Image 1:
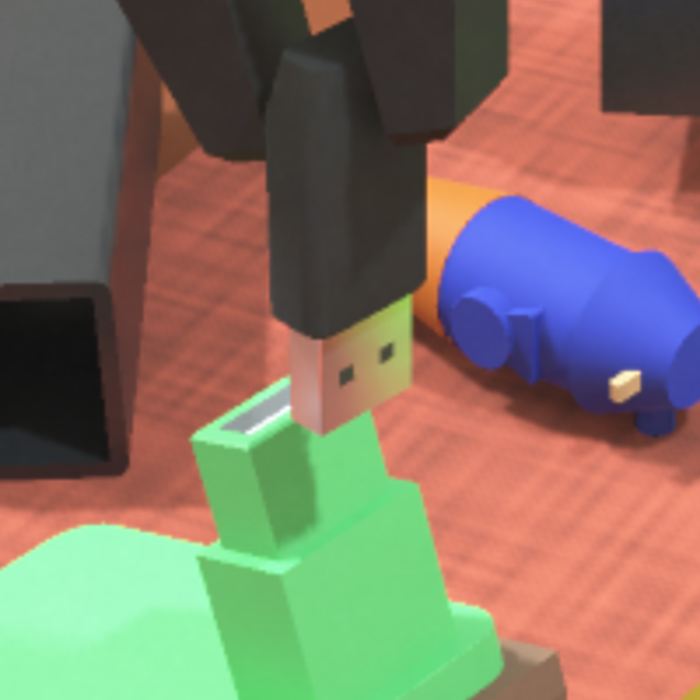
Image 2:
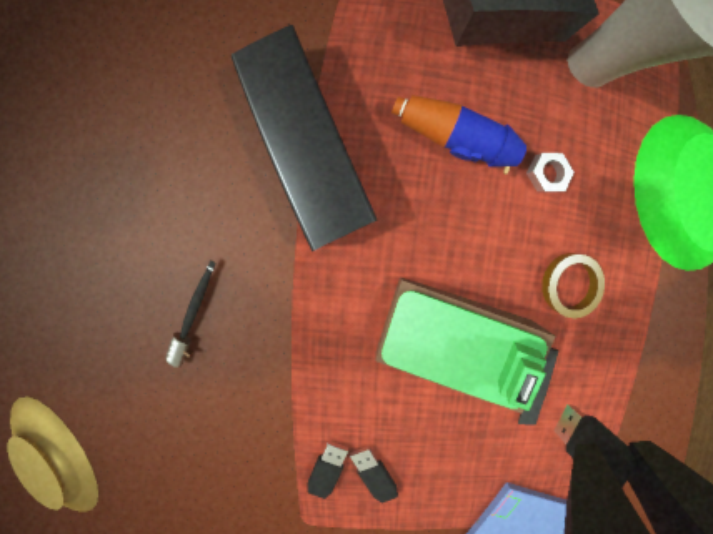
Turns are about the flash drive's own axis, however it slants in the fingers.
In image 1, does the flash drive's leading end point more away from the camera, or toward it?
away
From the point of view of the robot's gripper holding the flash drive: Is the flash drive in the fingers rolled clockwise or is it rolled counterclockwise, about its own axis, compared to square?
clockwise
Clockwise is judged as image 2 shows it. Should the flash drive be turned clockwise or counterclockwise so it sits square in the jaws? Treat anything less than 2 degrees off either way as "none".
counterclockwise
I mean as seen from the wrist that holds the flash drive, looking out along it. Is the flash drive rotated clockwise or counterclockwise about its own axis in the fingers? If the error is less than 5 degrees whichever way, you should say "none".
clockwise
